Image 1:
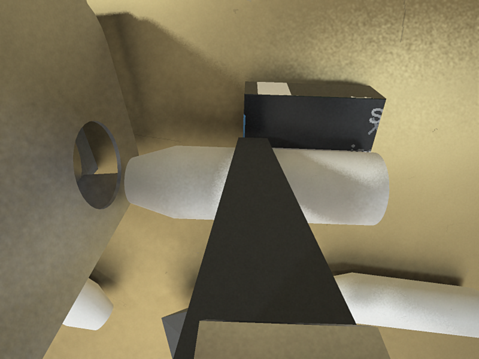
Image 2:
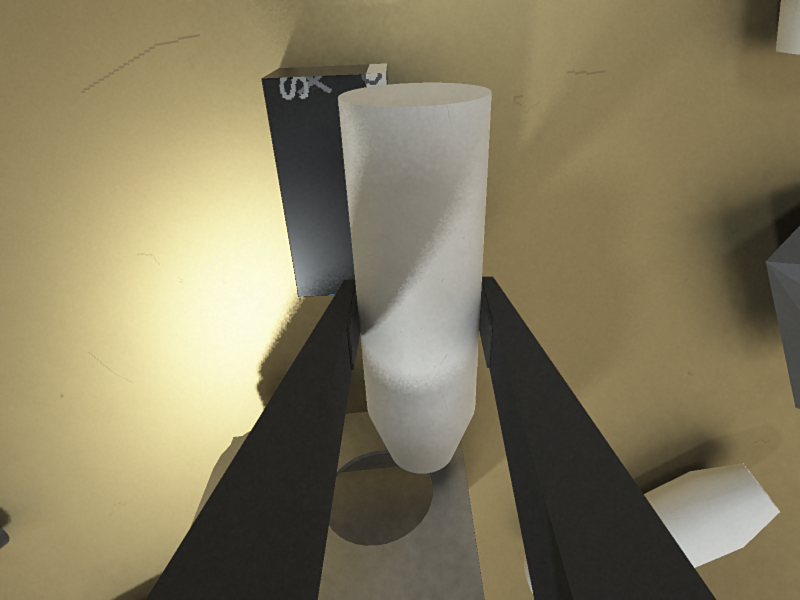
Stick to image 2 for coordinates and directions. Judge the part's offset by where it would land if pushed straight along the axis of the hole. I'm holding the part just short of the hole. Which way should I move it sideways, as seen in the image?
Left.

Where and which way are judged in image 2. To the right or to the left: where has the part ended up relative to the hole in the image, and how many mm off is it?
To the right, 15.8 mm

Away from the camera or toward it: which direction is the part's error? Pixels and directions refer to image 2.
Away from the camera.

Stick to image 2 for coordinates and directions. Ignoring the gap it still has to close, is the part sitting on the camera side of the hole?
No

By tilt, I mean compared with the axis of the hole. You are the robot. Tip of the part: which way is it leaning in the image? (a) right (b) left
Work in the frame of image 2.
b

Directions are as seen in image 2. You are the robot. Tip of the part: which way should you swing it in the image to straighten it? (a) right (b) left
a
